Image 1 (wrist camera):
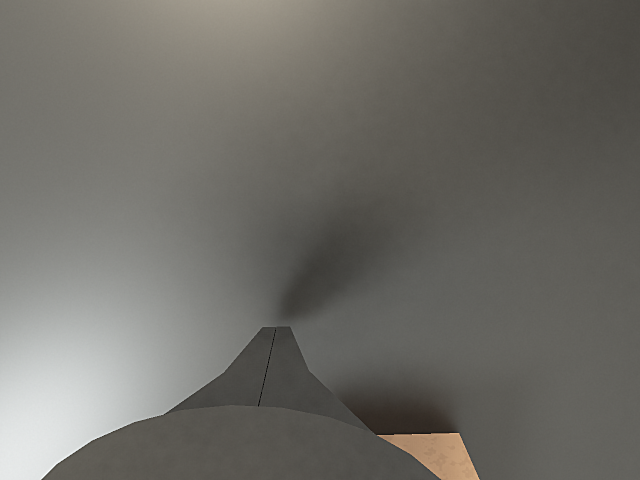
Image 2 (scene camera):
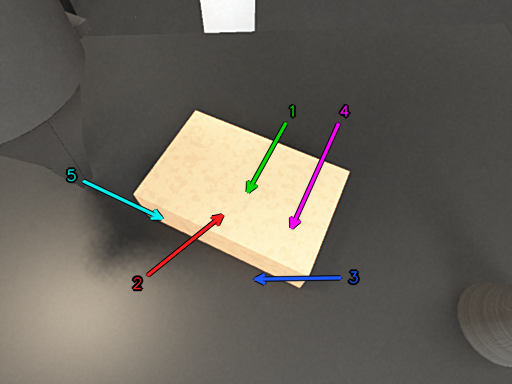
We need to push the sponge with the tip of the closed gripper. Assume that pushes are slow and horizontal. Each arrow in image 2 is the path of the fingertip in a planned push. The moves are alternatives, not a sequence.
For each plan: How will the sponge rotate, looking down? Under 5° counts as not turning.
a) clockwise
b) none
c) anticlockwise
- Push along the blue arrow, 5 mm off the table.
a
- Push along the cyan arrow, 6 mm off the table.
c
